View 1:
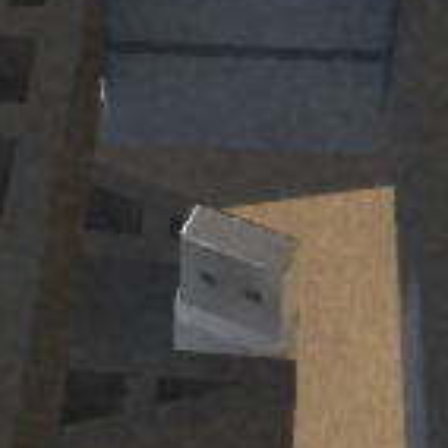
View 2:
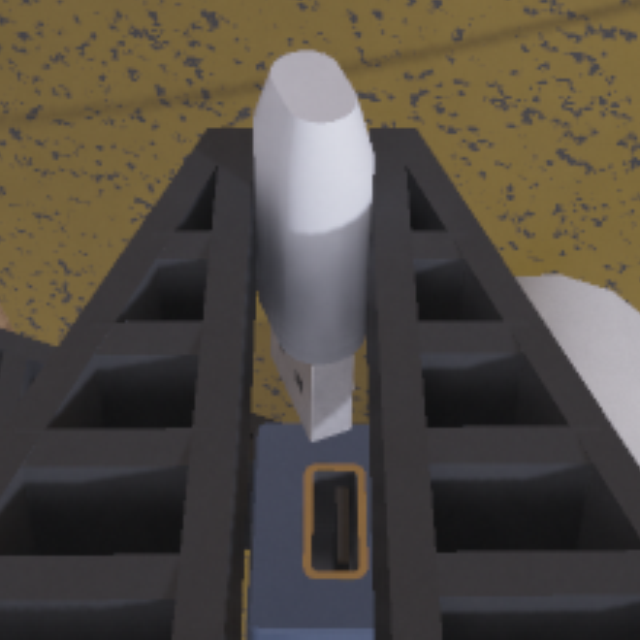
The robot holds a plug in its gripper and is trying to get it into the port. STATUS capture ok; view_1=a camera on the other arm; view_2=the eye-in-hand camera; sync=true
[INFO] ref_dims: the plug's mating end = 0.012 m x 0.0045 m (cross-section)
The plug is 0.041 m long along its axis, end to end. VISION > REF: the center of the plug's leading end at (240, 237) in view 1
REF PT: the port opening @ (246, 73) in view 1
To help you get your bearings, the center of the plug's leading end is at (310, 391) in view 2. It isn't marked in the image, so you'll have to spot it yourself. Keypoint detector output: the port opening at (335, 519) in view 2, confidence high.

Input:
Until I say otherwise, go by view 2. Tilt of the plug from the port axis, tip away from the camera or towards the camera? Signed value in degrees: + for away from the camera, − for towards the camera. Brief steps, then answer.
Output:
Tip at (310, 391)
30 mm back along its center line: (312, 179)
If it were straight, that would be at (319, 179)
The difference has a component of 0.2 px towards the camera
At about 7.63 px/mm, that's 0.2 / 7.63 = 0.0 mm
Its rear end leans asin(0.0 / 30) = 0° that way
Answer: 0
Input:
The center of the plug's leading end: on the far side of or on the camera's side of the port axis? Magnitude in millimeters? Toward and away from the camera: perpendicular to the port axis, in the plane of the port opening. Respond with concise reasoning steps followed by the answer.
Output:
View 2: tip at (310, 391), port at (335, 519)
View 1: tip at (240, 237), port at (246, 73)
Let g be the gap along the axis, d the offset away from view 2's camera, and s the offset to the right in view 2
s ≈ -3.4 mm
In view 2 it looks 12.2 mm out along the axis: 0.56 g + 0.83 d + 0.01 s = 12.2
In view 1 it looks 0.0 mm across the axis (right is positive): 1.0 d - 0.04 s = 0.0
Solving: g = 22.0 mm, d = -0.1 mm
Answer: camera's side, 0.1 mm
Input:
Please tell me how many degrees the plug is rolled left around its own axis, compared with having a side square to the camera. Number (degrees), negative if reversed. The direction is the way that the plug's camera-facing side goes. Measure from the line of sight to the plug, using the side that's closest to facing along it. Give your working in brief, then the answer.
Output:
Across its tip, its midline runs from (289, 398) to (330, 384)
Square to the camera, that would run from (288, 391) to (332, 391)
So it's rolled about 21° right
Answer: -21
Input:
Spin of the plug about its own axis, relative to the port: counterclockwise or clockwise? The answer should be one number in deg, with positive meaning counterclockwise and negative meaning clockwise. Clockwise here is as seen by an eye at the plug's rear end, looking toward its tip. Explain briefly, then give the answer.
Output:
Across its tip, its midline runs from (289, 398) to (330, 384)
Matched to the port, that would run from (288, 391) to (332, 391)
So it's rolled about 21° counterclockwise
Answer: +21
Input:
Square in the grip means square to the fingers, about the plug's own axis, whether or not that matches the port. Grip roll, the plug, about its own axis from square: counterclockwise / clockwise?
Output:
counterclockwise
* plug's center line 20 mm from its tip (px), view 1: (235, 348)
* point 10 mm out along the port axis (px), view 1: (244, 138)
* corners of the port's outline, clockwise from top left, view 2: (312, 470), (357, 470), (359, 571), (311, 571)
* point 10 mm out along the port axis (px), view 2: (338, 464)
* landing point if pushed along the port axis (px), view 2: (304, 519)
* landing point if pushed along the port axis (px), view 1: (245, 100)
